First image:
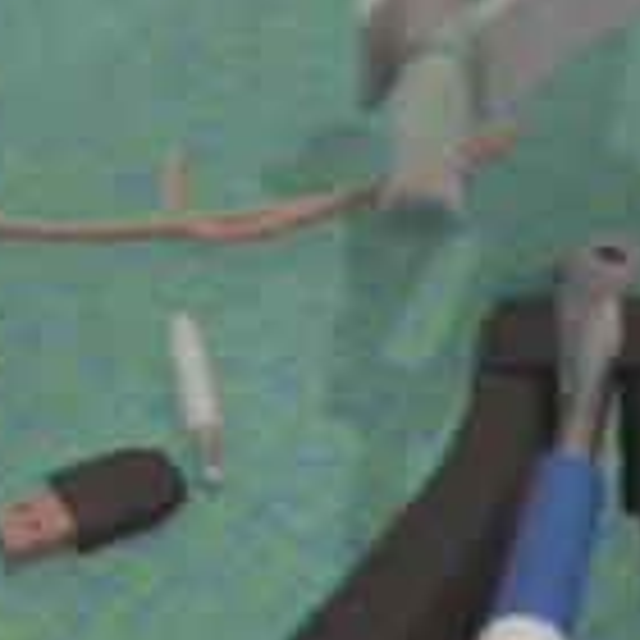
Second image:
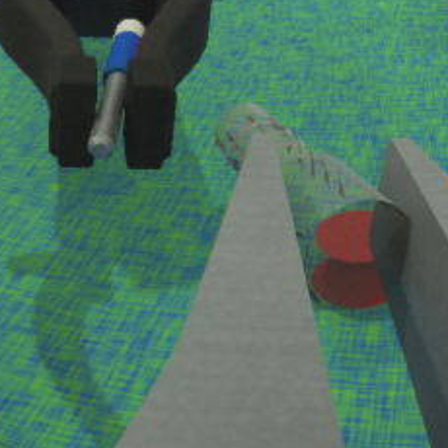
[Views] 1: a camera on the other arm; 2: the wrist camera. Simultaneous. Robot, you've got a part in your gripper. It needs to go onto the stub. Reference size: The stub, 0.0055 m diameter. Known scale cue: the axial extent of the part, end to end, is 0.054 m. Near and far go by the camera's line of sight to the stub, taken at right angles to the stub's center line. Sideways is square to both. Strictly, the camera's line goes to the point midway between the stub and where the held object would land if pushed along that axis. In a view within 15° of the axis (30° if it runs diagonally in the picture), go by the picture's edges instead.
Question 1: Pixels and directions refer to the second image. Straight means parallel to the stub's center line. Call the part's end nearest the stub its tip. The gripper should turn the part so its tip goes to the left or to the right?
So the tip goes to the right.

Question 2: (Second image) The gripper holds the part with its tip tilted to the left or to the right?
The tip is tilted to the left.

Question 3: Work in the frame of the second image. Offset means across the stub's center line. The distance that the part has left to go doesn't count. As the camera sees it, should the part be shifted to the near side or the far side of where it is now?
the far side

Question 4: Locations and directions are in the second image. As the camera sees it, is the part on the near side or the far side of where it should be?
the near side

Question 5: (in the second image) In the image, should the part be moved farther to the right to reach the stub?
No

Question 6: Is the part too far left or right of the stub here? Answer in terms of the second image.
right

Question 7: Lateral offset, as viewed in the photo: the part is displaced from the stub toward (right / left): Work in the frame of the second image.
Right

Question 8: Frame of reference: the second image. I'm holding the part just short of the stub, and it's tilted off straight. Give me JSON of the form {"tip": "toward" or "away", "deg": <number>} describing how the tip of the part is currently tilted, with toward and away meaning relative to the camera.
{"tip": "away", "deg": 11}

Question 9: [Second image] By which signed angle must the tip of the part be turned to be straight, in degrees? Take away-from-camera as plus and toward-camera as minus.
-11°

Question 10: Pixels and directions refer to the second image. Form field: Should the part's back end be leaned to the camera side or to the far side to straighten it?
The back end should be leaned 11° to the far side.
